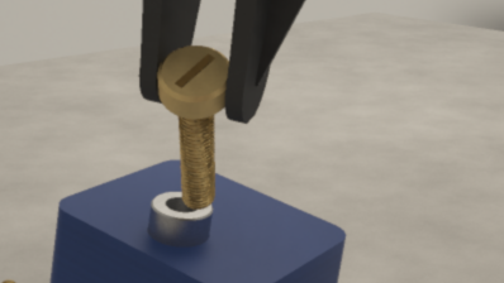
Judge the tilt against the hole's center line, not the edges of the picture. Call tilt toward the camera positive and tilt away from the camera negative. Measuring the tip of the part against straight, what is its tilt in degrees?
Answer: -33°
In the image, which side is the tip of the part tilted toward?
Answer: Right
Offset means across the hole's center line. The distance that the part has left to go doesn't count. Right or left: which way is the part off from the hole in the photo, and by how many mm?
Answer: Right, 3.5 mm
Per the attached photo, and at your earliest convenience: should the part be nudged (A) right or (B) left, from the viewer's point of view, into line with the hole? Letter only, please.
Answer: B
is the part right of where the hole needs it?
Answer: yes
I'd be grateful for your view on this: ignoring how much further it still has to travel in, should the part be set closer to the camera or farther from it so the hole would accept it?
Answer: farther
